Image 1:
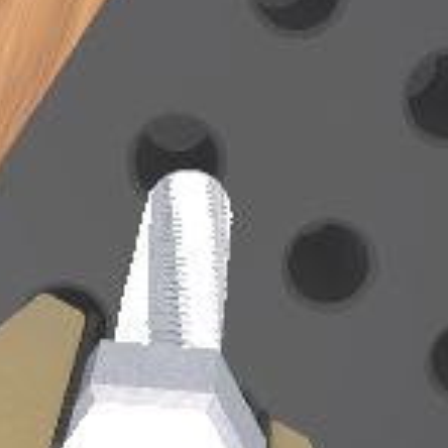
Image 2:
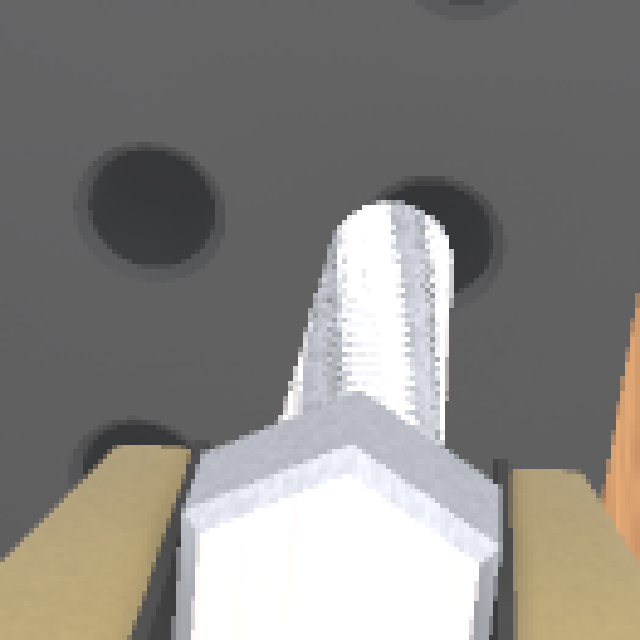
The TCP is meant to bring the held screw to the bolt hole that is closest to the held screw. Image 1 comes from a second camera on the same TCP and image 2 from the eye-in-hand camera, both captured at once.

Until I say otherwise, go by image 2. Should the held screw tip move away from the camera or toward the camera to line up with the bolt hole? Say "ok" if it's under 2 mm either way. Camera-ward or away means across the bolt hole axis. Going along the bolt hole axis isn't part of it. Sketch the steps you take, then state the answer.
Leading end at (390, 260), bolt hole at (430, 245)
Gap along the axis ≈ 10.4 mm
Pushed straight in, it lands at (395, 217)
Its miss has a component of 24.9 px toward the camera
Scale that way ≈ 9.26 px/mm
Offset = 24.9 / 9.26 = 2.7 mm
Final answer: Away

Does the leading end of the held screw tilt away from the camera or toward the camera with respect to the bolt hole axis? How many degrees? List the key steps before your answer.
If it were straight, the held screw would be seen about 24° from end-on
It's seen about 17° from end-on
Its tail end leans 24 - 17 = 7° toward the camera, so its leading end points away from the camera
Final answer: 7° away
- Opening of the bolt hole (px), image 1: (177, 163)
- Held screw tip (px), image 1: (189, 208)
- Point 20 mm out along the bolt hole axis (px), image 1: (177, 192)
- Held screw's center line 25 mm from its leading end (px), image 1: (178, 275)
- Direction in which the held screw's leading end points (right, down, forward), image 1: [0.01, -0.43, 0.90]
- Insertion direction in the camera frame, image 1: [-0.06, -0.32, 0.95]
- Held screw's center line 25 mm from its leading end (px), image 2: (376, 346)
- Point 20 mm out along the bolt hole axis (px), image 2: (424, 333)
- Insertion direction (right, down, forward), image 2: [0.00, -0.48, 0.88]
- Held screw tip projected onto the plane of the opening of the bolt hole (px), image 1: (188, 192)

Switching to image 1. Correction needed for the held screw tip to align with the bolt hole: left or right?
Left

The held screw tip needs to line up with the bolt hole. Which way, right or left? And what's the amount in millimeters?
1.6 mm left
